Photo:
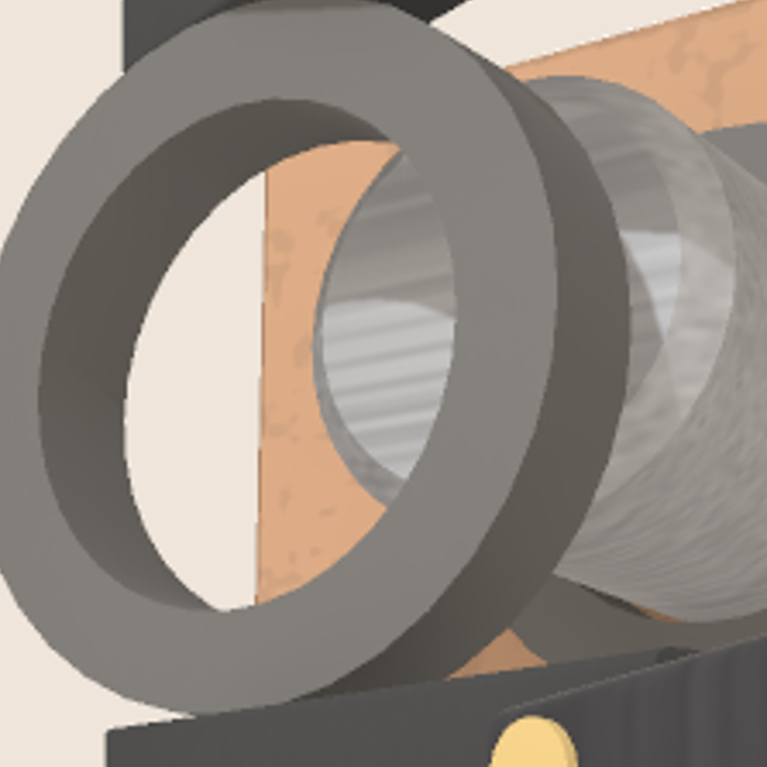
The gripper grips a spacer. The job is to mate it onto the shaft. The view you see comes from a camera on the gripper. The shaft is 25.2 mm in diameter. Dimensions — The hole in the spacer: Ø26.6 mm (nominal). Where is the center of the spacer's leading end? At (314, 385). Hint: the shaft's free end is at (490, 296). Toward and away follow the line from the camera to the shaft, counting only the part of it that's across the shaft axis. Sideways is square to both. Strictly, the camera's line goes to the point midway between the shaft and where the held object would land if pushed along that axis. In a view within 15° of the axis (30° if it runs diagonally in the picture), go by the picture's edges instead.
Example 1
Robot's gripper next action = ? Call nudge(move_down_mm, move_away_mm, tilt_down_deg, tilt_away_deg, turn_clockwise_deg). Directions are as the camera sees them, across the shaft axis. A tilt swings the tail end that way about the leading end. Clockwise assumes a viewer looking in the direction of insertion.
nudge(-8.2, -4.6, -2, 0, 0)
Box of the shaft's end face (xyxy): [323, 101, 678, 492]
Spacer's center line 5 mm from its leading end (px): (259, 366)
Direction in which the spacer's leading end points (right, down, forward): [0.68, 0.08, 0.73]
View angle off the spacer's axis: 37°
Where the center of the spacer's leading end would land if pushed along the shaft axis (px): (357, 404)
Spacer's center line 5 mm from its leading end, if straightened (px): (261, 363)
